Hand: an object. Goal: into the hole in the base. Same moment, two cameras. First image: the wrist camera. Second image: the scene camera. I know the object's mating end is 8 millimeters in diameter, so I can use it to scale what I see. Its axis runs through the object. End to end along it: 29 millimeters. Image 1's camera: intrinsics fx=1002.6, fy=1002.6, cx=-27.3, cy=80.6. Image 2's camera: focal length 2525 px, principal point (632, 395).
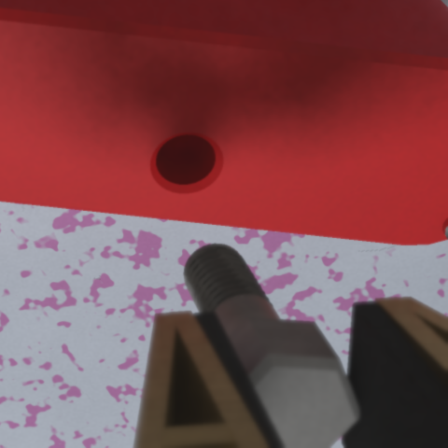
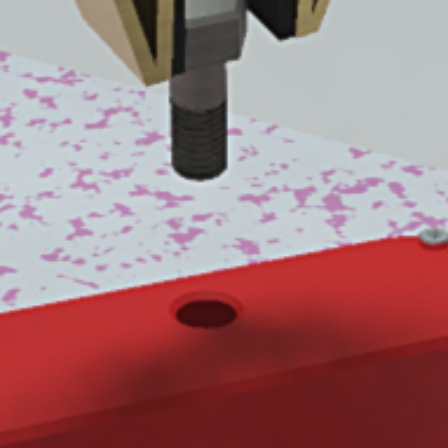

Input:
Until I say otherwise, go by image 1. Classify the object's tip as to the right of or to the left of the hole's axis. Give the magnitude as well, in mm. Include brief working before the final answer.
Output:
Tip at (213, 270), hole at (186, 163)
Gap along the axis ≈ 22.9 mm
Pushed straight in, it lands at (185, 170)
Its miss has a component of 2.6 px to the left
Scale that way ≈ 6.99 px/mm
Offset = 2.6 / 6.99 = 0.4 mm
=> left, 0.4 mm

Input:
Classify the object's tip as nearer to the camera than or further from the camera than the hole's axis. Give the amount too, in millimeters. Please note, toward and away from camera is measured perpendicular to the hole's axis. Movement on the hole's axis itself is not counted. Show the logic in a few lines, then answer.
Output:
Image 1: tip at (213, 270), hole at (186, 163)
Image 2: tip at (199, 165), hole at (206, 309)
Let g be the gap along the axis, d the offset away from image 1's camera, and s the offset to the right in image 1
s ≈ -0.4 mm
In image 1 it looks 13.7 mm out along the axis: 0.56 g + 0.83 d = 13.7
In image 2 it looks 20.1 mm out along the axis: 0.85 g + 0.37 d - 0.37 s = 20.1
Solving: g = 23.1 mm, d = 0.9 mm
=> further, 0.9 mm

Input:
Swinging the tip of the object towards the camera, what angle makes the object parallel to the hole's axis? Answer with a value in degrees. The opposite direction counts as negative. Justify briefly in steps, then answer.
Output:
Tip at (213, 270)
20 mm back along its center line: (264, 362)
If it were straight, that would be at (245, 387)
The difference has a component of 18.4 px nearer to the camera
At about 6.91 px/mm, that's 18.4 / 6.91 = 2.7 mm
Its tail end leans asin(2.7 / 20) = 8° that way, so its tip points further from the camera
=> 8
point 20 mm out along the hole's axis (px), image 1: (210, 248)
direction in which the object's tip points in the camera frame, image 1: [-0.04, -0.31, 0.95]
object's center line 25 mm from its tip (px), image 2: (196, 17)
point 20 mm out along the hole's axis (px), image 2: (203, 187)
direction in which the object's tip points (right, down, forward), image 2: [-0.10, 0.72, 0.69]
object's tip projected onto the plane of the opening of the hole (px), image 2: (202, 305)

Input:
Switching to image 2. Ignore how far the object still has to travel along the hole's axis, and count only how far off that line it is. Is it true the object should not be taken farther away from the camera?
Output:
Yes

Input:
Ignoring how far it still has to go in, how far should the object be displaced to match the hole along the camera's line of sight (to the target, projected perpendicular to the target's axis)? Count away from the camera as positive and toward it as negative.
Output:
-1.1 mm
